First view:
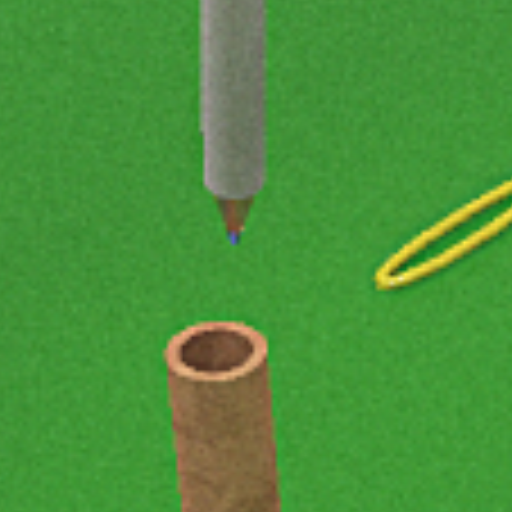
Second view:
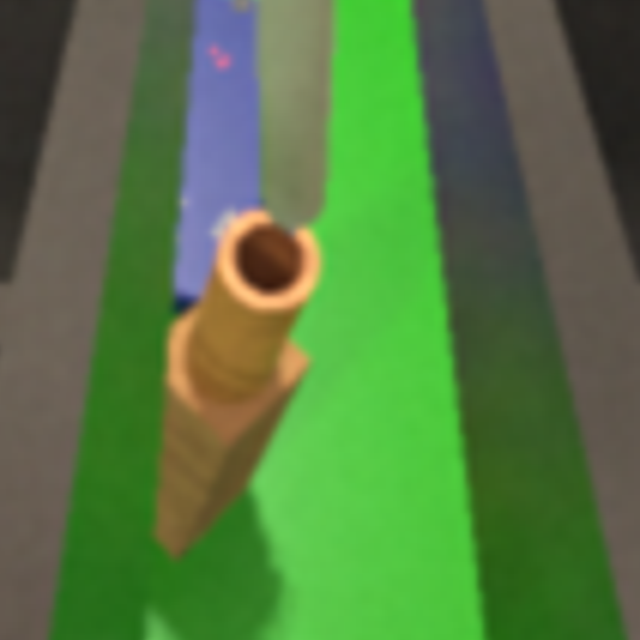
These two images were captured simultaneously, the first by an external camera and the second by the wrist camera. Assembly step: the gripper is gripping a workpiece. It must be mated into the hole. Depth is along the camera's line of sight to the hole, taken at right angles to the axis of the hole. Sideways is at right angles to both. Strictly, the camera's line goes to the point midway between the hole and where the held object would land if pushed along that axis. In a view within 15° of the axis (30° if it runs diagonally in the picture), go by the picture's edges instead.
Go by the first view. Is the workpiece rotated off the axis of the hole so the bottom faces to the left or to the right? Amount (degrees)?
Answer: 3 degrees left

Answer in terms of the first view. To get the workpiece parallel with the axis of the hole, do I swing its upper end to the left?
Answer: yes

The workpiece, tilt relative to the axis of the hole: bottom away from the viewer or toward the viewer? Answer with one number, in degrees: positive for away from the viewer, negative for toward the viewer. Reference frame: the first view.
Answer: +10

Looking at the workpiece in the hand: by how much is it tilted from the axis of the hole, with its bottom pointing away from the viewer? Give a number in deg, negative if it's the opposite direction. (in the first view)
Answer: +10

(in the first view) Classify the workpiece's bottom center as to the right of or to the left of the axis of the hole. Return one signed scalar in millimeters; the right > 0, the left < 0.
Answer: +3

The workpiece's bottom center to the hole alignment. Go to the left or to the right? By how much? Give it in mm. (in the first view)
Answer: 3 mm left
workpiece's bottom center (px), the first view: (234, 242)
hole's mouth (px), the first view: (216, 350)
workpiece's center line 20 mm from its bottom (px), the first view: (233, 119)
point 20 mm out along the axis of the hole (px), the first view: (203, 215)
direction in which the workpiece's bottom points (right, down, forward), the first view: [-0.12, 0.69, 0.71]
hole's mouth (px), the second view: (269, 258)
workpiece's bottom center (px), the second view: (293, 232)
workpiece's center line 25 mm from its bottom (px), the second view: (294, 144)
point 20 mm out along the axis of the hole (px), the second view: (298, 187)
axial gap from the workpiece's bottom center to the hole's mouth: 16 mm
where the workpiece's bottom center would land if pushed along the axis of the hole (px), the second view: (270, 286)
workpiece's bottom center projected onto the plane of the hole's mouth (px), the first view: (243, 347)
